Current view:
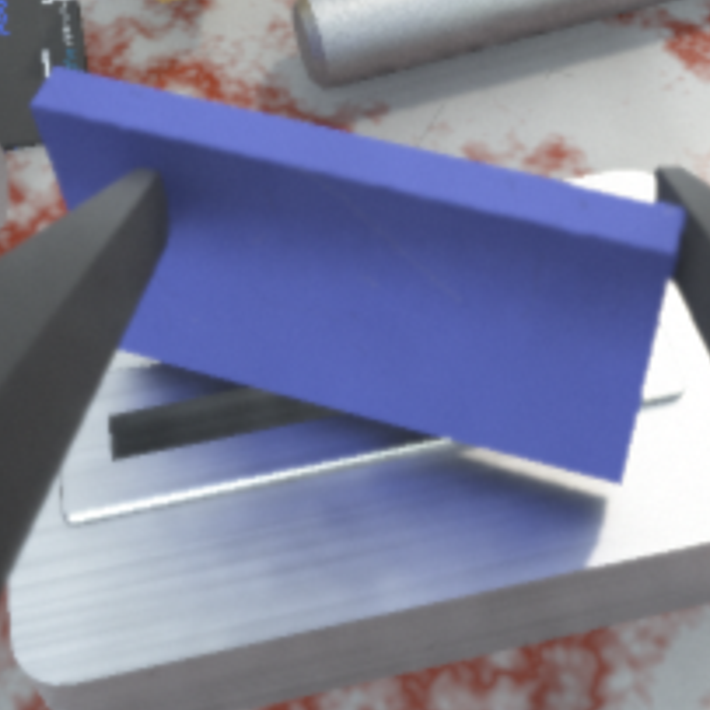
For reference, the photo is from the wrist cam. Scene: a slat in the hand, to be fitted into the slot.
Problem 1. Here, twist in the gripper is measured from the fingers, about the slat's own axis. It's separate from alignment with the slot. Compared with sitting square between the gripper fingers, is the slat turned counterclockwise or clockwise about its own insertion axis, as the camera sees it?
Clockwise

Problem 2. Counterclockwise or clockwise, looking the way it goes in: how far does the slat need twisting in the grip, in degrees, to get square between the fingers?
counterclockwise, 17 degrees

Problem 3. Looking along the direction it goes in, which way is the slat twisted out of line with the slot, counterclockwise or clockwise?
It's twisted 30° clockwise out of line.

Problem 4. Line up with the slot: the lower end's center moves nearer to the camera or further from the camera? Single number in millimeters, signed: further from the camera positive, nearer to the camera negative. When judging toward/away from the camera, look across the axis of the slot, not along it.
3.5

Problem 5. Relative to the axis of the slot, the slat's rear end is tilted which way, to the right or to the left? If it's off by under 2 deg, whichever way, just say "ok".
ok

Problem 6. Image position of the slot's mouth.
(370, 385)

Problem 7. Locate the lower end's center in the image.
(367, 396)

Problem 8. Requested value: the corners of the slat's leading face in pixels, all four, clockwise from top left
(136, 315), (631, 445), (622, 486), (118, 350)

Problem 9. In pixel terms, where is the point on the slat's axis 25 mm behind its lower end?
(358, 293)

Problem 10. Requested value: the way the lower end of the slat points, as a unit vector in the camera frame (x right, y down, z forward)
[0.02, 0.63, 0.78]

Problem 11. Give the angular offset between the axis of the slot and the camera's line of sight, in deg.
30

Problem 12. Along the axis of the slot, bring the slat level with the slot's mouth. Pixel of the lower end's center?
(368, 408)

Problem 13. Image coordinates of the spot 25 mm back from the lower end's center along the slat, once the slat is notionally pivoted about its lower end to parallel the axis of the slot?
(361, 292)
